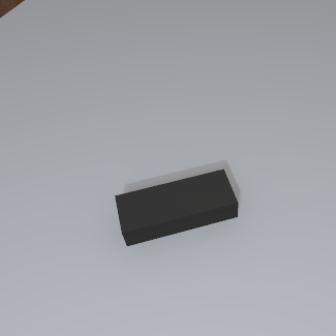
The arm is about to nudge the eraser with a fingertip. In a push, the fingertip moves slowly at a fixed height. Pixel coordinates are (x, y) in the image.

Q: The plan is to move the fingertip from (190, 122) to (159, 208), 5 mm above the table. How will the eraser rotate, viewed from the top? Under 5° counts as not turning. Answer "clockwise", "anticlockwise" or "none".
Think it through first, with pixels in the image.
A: In the image, it goes mostly down.
The center of mass is at (176, 206).
The push's line passes left of the center of mass.
Pushing down, left of the center of mass, turns it counterclockwise.
Answer: anticlockwise
